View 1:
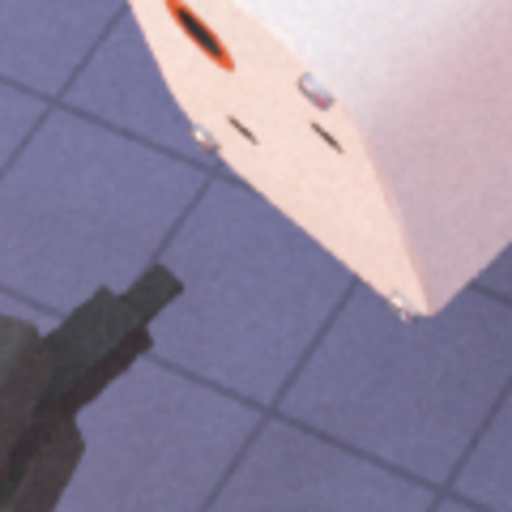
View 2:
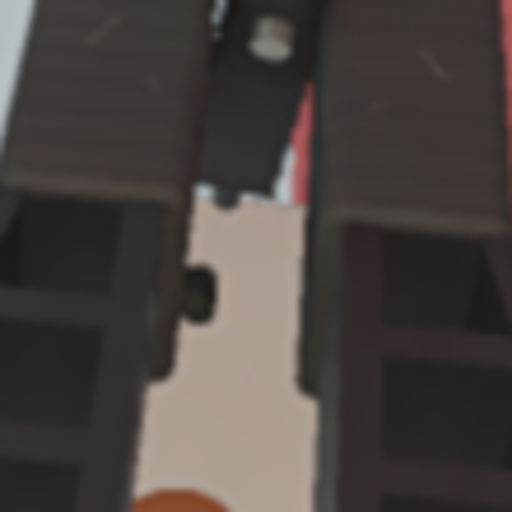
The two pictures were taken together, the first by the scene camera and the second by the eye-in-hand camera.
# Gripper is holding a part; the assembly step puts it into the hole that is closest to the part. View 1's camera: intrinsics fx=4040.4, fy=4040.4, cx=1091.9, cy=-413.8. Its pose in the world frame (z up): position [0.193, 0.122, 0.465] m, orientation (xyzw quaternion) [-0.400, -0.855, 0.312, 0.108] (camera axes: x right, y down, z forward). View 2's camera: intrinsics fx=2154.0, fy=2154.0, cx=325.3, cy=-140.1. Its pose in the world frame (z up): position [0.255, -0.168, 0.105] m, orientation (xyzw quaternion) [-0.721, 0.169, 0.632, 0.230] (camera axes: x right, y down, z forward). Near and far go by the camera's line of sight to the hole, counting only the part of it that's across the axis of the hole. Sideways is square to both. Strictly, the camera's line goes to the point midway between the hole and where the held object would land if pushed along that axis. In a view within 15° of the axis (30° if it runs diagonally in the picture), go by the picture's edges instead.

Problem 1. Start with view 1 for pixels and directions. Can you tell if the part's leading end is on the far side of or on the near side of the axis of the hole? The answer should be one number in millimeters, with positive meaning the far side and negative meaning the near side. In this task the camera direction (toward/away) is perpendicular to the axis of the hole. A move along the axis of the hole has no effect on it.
0
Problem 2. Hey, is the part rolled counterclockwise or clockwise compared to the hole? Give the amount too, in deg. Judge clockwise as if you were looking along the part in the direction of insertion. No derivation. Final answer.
clockwise, 5°
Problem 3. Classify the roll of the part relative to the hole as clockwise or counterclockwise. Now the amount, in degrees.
clockwise, 5°
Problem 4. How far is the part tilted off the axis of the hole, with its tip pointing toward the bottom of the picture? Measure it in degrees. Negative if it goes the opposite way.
0
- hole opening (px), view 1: (326, 136)
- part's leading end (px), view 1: (171, 275)
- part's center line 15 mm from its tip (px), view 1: (61, 375)
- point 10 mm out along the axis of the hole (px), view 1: (256, 200)
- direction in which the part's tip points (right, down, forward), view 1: [0.66, -0.62, 0.43]
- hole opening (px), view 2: (198, 294)
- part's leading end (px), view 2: (228, 184)
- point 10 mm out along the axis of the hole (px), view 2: (211, 245)
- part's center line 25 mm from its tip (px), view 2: (273, 14)
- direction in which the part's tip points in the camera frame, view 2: [-0.15, 0.53, 0.83]
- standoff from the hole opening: 22 mm
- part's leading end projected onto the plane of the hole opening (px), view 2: (198, 298)
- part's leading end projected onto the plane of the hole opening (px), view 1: (324, 135)
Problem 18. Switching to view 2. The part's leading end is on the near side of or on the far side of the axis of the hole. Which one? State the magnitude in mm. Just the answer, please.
0 mm
